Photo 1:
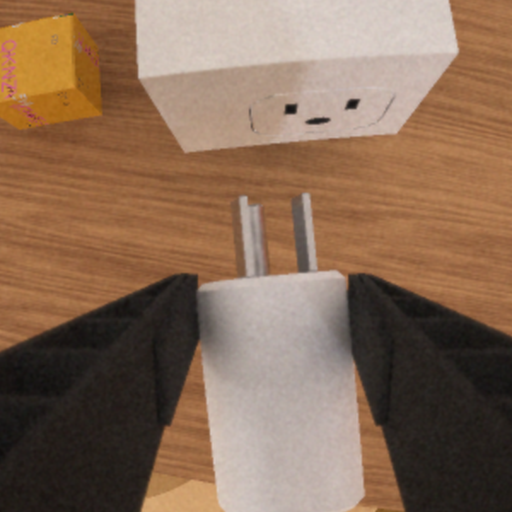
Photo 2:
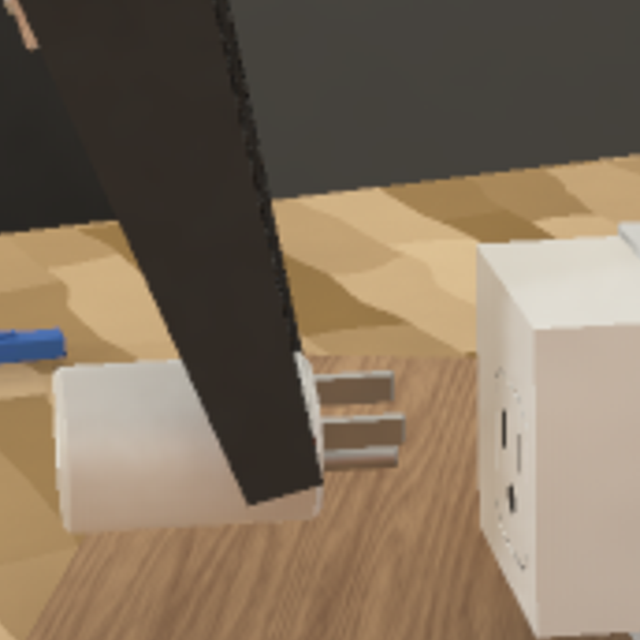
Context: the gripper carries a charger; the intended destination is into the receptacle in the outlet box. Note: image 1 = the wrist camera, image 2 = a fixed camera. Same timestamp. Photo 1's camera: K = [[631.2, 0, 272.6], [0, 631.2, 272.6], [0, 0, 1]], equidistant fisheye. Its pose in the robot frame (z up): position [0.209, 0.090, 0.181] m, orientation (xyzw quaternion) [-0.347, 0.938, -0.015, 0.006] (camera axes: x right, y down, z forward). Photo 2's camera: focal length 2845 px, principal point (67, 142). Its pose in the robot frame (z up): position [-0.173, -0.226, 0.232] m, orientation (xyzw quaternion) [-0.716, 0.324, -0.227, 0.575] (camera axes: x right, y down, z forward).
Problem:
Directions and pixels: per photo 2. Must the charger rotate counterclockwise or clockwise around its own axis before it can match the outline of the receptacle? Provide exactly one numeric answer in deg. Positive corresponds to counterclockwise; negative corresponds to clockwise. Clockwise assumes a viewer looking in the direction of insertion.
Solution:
+19.4
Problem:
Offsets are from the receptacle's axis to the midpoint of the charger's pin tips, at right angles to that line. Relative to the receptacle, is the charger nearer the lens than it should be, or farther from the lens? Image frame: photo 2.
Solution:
Farther
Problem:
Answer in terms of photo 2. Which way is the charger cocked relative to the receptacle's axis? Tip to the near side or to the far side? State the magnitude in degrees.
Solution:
0.0 degrees
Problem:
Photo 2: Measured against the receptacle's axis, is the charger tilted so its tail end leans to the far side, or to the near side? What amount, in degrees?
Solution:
0.0 degrees
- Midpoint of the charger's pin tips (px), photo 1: (261, 200)
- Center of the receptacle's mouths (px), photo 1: (320, 113)
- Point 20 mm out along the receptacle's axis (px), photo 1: (330, 205)
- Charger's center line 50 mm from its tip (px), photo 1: (285, 445)
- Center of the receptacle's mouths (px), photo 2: (511, 468)
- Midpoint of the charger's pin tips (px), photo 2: (398, 429)
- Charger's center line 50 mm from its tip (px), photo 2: (127, 446)
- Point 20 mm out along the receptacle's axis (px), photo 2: (400, 475)
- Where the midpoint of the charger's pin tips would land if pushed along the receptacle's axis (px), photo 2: (495, 423)
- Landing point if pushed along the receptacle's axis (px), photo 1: (253, 115)
